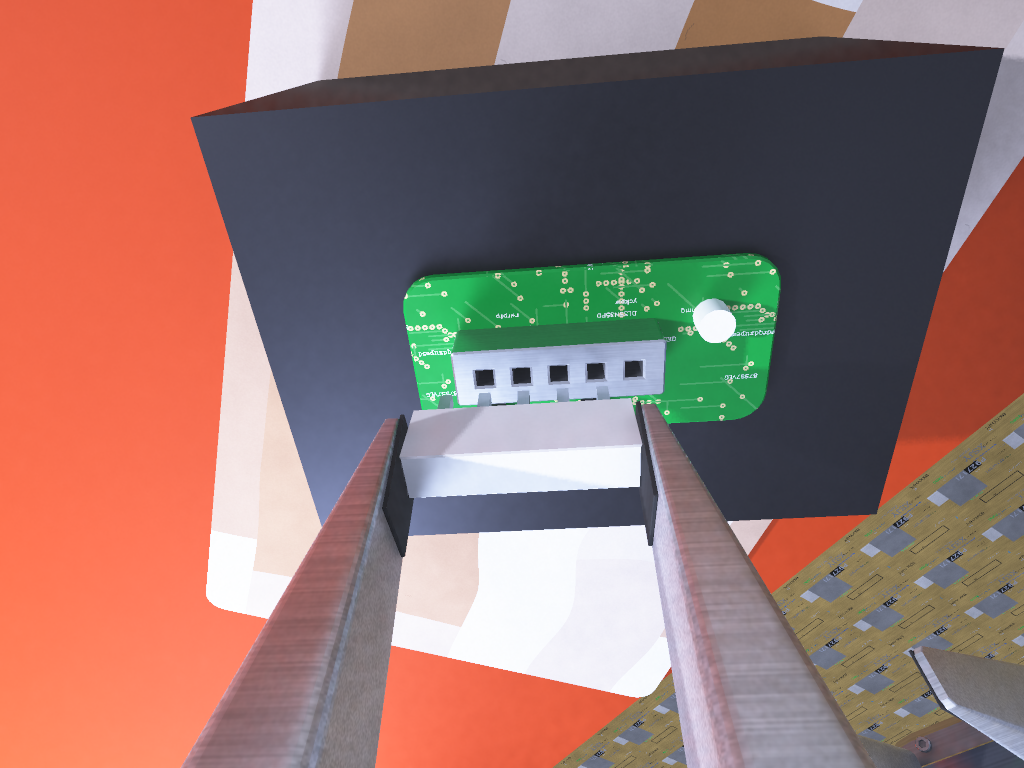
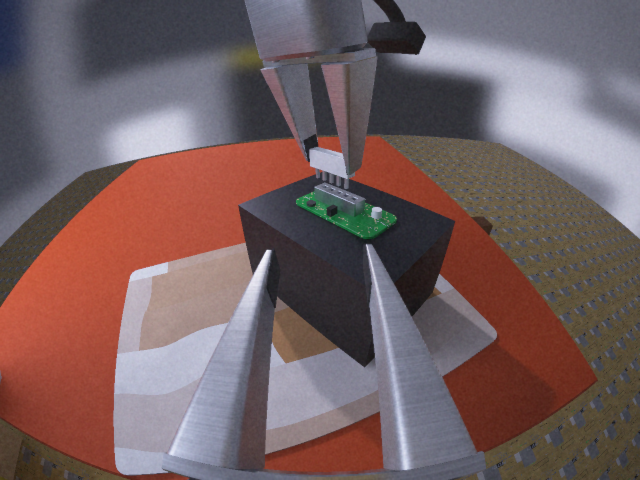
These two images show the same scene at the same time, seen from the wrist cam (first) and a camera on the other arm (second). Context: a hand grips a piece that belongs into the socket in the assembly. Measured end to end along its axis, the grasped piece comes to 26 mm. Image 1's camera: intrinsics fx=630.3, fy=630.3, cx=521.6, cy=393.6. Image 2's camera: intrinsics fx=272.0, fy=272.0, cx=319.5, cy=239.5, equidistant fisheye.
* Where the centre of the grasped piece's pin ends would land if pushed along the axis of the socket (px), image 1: (524,380)
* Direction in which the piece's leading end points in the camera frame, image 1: [0.02, -0.51, 0.86]
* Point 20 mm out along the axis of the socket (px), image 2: (339,169)
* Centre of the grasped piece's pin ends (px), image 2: (331,182)
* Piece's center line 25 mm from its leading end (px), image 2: (331,153)
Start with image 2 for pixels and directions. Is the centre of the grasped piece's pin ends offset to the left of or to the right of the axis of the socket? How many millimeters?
Left, 6.1 mm
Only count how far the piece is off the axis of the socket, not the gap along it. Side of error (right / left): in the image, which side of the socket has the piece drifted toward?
Left
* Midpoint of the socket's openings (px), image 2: (338,192)
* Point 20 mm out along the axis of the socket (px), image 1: (562,426)
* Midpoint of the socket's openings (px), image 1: (558,374)
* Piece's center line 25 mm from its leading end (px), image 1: (521,470)
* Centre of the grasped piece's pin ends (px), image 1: (523,395)
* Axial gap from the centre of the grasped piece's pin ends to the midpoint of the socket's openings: 6.5 mm
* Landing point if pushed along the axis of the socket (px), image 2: (331,189)
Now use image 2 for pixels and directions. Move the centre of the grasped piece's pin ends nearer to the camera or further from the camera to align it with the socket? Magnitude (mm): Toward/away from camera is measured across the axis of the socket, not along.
Nearer, 4.4 mm
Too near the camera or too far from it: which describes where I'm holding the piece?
Too far from it.
